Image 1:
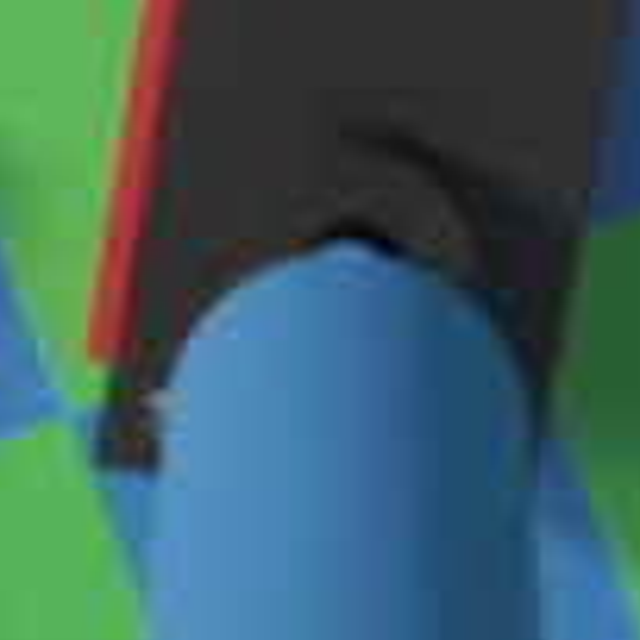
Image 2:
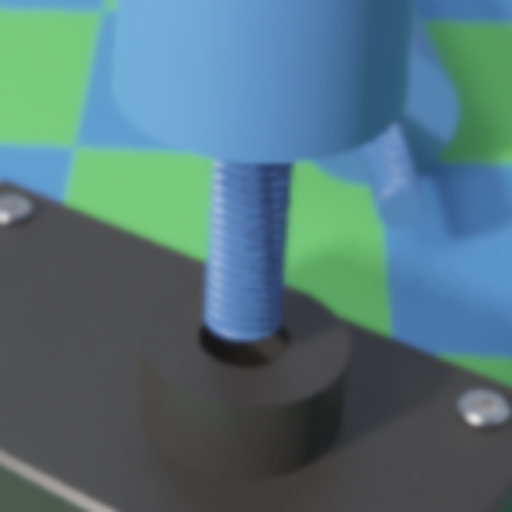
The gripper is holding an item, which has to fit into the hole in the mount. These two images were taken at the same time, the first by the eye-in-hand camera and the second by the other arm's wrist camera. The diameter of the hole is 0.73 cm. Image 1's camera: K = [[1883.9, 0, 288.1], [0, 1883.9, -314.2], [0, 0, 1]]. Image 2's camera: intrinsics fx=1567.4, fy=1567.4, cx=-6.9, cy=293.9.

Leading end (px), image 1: (347, 284)
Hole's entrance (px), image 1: (356, 270)
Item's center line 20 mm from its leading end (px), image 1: (346, 423)
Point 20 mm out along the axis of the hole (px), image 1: (356, 403)
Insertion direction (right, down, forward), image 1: [0.04, -0.08, 1.00]
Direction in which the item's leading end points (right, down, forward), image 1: [0.04, -0.08, 1.00]
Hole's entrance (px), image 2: (244, 338)
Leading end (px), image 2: (242, 318)
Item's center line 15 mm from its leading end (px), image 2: (253, 154)
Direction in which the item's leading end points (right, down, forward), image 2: [0.04, 0.80, 0.60]
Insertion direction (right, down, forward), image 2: [0.04, 0.80, 0.60]
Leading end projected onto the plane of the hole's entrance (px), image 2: (241, 342)
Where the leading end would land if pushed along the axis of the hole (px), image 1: (347, 270)
